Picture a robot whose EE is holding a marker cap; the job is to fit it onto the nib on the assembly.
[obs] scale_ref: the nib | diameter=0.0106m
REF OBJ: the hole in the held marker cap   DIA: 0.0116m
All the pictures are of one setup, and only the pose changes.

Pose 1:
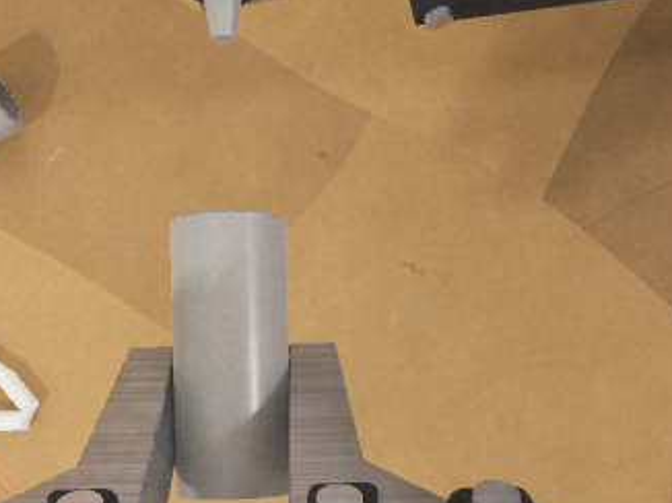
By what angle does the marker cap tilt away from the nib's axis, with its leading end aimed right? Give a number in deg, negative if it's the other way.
0.0
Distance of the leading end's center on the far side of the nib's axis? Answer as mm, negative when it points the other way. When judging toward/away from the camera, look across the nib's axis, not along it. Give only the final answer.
0.0
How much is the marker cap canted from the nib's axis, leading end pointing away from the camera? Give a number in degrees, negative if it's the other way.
0.0
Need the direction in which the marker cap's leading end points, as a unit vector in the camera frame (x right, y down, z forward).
[-0.02, -1.00, 0.00]

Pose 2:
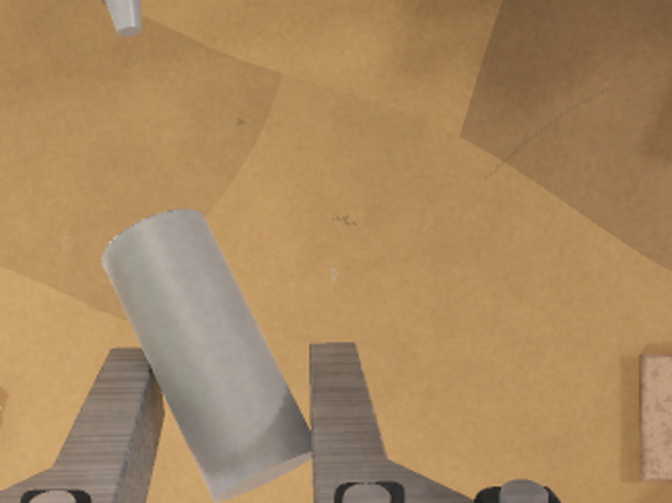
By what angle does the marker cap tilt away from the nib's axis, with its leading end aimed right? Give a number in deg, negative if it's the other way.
-14.4
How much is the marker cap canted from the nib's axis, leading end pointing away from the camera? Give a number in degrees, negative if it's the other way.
14.3
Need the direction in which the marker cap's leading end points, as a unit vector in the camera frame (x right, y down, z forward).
[-0.44, -0.89, 0.15]

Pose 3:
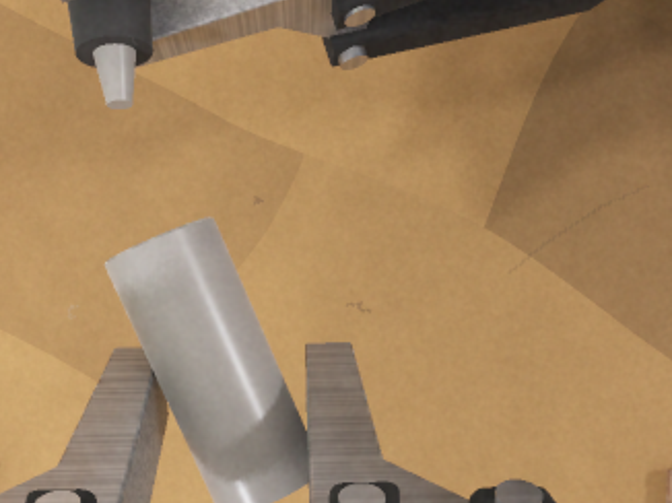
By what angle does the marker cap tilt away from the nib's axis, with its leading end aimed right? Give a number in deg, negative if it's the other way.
-18.7
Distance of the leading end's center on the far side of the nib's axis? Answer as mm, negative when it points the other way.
0.5
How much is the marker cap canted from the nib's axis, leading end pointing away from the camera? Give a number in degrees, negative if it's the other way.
-8.7
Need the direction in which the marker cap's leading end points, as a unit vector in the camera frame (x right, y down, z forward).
[-0.39, -0.90, -0.17]

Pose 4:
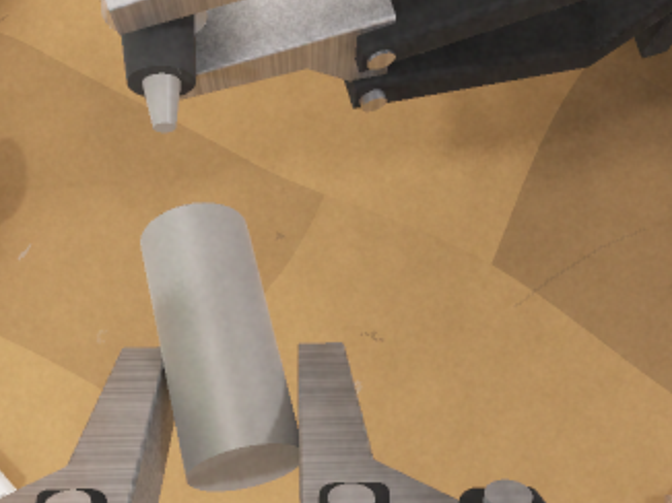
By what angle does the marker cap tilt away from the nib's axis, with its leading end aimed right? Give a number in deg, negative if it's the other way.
-6.9
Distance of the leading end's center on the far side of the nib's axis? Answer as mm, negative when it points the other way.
1.1
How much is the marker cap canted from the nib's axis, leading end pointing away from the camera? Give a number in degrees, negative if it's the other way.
17.5
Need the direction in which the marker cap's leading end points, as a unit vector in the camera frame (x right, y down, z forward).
[-0.23, -0.90, 0.38]
